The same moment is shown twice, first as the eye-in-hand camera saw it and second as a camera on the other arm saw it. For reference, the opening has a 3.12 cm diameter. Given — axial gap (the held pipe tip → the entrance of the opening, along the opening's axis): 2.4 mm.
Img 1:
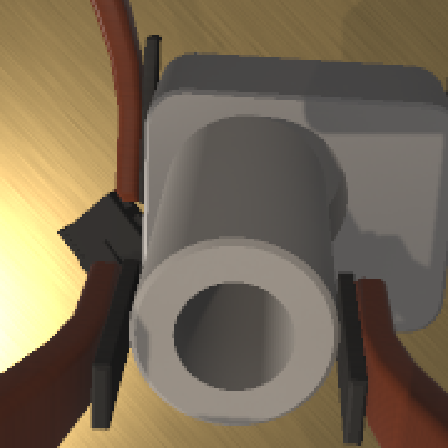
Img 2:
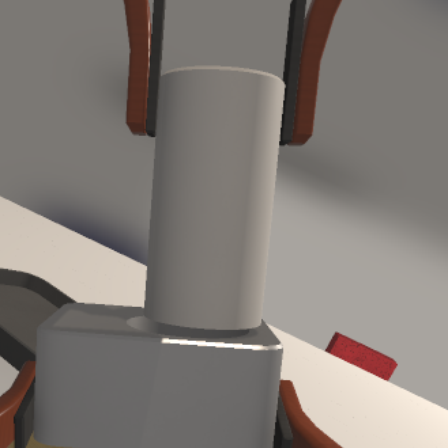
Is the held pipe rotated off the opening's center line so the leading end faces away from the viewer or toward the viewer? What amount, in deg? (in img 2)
0 deg
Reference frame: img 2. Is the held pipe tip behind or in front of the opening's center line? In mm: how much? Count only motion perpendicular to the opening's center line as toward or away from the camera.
in front, 1.6 mm
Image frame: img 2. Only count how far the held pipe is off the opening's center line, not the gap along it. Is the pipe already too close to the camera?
Yes
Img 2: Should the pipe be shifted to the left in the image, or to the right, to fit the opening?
It should be shifted to the left.
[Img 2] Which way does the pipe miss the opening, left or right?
right
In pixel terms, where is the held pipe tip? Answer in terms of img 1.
(246, 192)
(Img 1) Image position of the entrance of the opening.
(264, 197)
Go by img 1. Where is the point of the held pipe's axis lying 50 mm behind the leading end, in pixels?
(236, 314)
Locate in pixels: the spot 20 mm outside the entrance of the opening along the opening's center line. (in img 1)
(262, 239)
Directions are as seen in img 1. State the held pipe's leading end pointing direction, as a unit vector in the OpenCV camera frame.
[0.01, -0.36, 0.93]
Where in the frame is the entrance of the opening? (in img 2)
(187, 325)
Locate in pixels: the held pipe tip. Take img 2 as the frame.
(202, 318)
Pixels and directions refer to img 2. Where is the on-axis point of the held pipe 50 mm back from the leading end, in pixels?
(219, 110)
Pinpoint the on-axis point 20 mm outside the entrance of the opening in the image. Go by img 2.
(193, 246)
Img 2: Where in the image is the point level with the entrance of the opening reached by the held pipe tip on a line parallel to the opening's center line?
(201, 327)
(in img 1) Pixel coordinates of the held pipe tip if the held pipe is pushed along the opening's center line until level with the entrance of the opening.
(246, 187)
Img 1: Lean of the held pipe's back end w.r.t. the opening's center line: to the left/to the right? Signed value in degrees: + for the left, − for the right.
0
